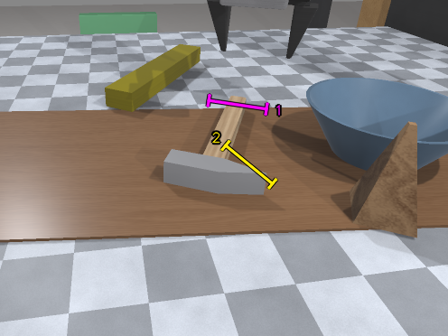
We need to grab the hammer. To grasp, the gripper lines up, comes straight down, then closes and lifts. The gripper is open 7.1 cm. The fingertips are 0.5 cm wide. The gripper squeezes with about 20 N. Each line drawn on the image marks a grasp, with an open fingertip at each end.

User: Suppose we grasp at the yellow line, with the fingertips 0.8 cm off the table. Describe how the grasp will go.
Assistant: A finger hits the hammer on the way in.
